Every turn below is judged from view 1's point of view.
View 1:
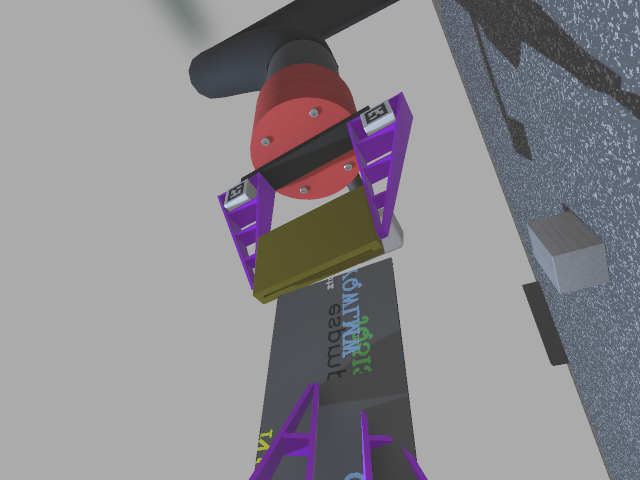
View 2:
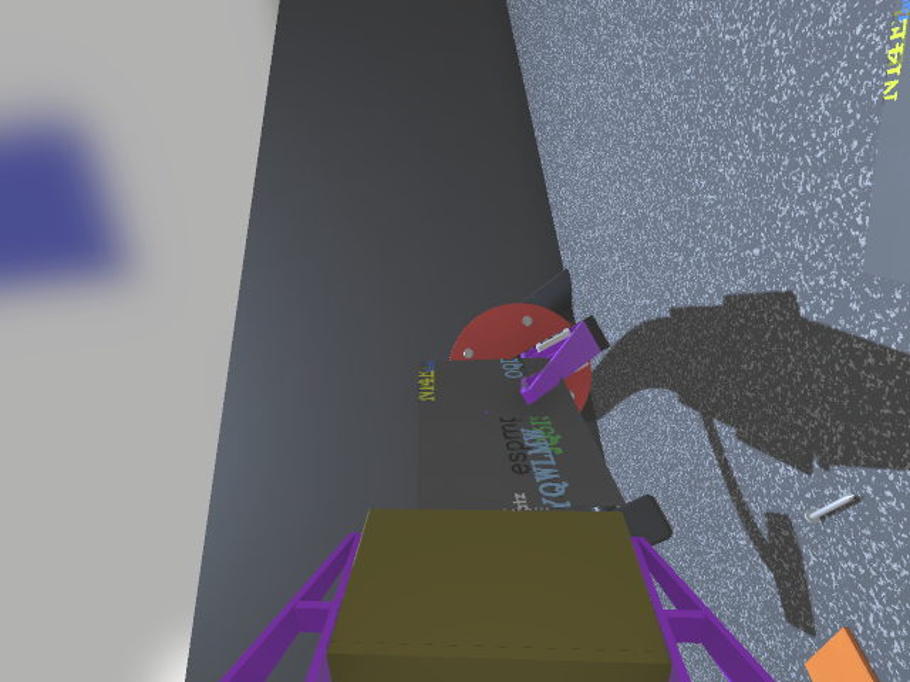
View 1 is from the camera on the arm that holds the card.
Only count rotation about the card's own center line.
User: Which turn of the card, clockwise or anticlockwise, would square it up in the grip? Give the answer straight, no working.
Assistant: Clockwise
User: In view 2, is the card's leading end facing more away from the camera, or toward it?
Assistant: Toward
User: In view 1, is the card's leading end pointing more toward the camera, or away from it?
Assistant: Away
